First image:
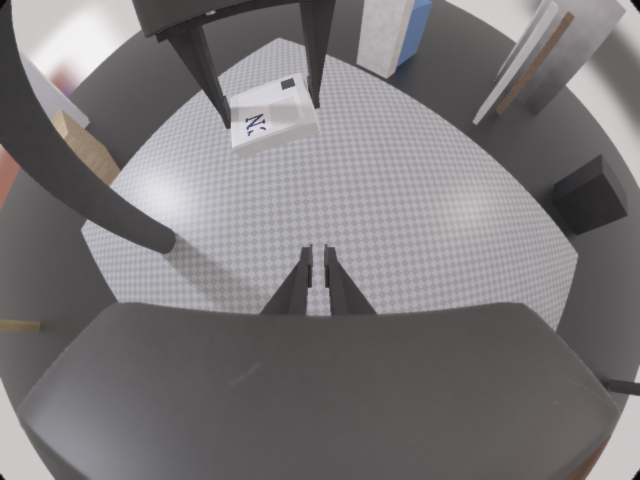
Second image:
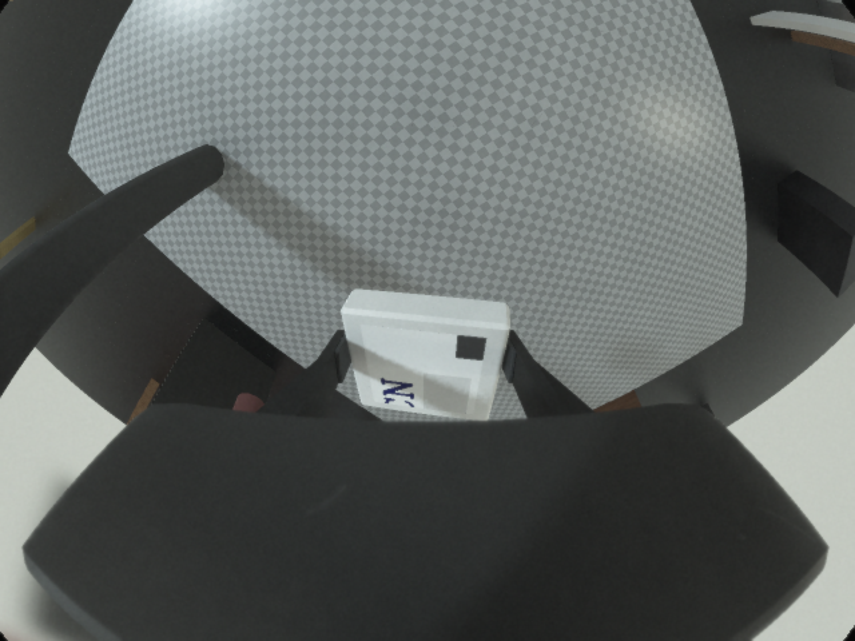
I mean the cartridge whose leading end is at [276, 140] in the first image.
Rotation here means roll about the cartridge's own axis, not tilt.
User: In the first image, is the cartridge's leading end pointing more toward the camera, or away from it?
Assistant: toward

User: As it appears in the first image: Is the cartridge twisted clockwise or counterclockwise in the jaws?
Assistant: counterclockwise

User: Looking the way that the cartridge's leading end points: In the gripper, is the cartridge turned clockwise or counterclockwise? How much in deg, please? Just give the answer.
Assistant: clockwise, 9°
